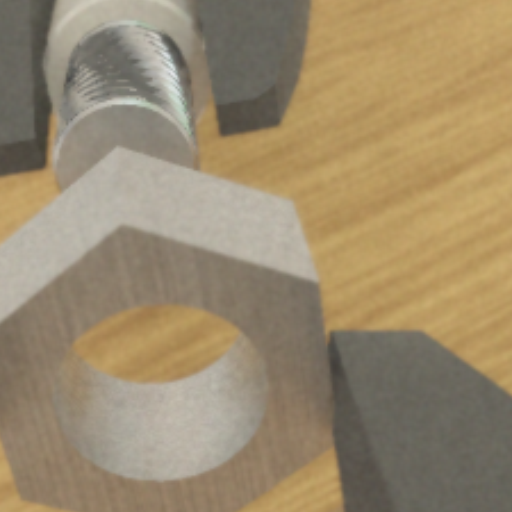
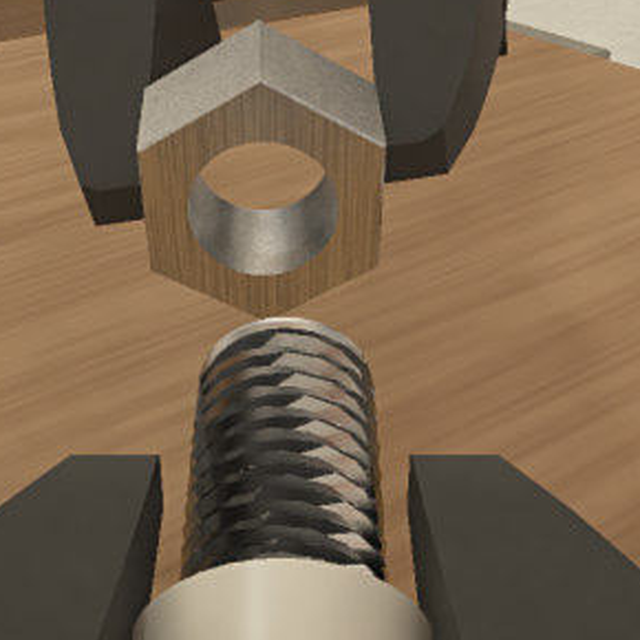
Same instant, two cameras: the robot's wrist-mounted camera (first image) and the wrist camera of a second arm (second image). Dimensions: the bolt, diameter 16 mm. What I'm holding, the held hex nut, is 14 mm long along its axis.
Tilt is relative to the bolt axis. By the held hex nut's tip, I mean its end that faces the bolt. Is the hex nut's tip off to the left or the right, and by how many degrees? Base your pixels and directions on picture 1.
The left, 2°
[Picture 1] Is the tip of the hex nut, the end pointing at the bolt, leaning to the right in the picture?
No
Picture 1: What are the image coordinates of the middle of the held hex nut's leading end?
[153, 305]
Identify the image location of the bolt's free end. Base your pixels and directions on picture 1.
[125, 170]
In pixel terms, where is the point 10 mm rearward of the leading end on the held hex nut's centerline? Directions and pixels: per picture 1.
[159, 371]
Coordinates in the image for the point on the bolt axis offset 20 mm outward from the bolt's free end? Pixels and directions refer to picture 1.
[123, 258]
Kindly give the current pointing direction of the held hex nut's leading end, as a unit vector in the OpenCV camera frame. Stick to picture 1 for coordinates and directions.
[-0.06, -0.57, 0.82]
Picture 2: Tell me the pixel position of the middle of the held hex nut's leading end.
[263, 211]
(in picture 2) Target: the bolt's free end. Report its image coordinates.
[285, 382]
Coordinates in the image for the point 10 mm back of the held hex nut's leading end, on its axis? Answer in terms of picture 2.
[262, 164]
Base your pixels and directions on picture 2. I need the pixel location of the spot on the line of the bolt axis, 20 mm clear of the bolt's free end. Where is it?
[287, 252]
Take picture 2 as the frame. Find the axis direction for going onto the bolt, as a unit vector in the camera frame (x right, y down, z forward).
[0.00, 0.74, -0.68]
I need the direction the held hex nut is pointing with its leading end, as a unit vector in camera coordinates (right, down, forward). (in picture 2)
[0.03, 0.72, -0.69]
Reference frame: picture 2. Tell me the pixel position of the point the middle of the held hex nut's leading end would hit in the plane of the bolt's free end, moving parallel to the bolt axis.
[256, 388]
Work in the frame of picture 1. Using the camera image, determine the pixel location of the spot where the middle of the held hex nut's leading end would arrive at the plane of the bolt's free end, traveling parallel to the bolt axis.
[151, 171]
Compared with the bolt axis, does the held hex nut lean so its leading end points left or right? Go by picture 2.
right
